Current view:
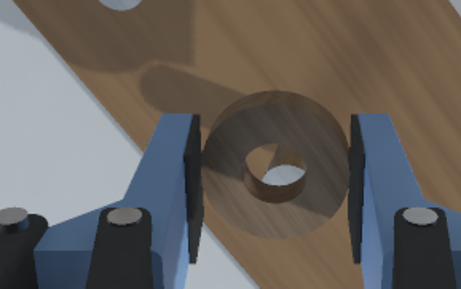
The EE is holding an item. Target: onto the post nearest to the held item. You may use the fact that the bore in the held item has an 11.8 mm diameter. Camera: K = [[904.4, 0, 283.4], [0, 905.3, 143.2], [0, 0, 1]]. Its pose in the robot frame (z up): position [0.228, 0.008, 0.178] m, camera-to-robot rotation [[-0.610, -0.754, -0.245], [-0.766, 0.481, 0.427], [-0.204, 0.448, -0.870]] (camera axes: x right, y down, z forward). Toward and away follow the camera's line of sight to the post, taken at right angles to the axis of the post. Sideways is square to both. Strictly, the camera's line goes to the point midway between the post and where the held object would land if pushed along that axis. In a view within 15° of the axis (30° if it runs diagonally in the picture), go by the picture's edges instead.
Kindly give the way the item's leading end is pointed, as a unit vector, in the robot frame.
[0.06, 0.13, -0.99]

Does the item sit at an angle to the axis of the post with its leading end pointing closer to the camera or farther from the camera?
farther

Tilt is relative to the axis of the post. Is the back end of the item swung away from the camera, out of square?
No

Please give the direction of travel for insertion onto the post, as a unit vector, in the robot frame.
[0.00, 0.00, -1.00]

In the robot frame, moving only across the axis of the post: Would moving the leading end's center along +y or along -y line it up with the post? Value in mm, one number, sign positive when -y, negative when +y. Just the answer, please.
-7

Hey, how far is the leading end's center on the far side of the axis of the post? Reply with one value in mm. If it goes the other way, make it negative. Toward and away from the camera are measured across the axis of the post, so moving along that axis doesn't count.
-11

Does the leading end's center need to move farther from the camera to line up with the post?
yes
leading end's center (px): (277,157)
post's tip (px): (288,190)
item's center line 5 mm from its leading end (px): (275,169)
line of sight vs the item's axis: 26°
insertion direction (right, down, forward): [0.20, -0.45, 0.87]
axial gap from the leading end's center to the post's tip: 8 mm
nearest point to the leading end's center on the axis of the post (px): (280,211)
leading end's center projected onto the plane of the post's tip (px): (286,137)
